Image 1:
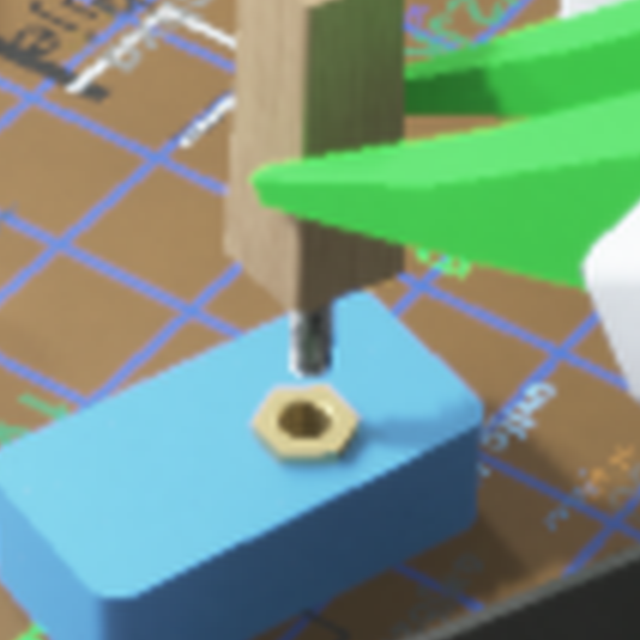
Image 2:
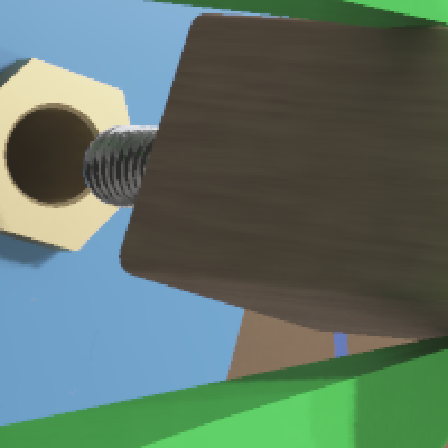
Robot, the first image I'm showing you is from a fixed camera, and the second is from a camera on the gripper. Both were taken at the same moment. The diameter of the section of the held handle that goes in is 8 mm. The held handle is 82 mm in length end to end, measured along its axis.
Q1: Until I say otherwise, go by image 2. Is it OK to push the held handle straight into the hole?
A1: No. Swing the held handle's back end 4° toward the top of the picture and 2° nearer to the camera, pivoting on its tip. Shift the held handle 1.5 mm toward the top of the picture. Then slide it straight in.
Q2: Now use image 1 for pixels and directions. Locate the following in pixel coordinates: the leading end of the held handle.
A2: (311, 365)
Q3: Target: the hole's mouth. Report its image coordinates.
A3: (305, 419)
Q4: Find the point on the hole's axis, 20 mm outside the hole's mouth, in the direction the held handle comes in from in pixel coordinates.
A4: (307, 336)
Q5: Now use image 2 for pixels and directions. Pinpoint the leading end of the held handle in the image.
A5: (119, 166)
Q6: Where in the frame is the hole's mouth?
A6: (55, 155)
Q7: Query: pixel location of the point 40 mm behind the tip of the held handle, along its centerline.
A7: (391, 186)
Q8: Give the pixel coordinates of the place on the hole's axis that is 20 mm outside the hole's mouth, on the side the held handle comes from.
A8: (164, 147)
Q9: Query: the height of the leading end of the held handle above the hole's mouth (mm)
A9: 11.9 mm
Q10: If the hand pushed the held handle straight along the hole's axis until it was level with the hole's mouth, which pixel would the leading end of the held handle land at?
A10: (56, 169)
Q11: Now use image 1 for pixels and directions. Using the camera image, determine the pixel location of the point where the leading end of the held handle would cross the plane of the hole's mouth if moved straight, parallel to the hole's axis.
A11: (310, 414)
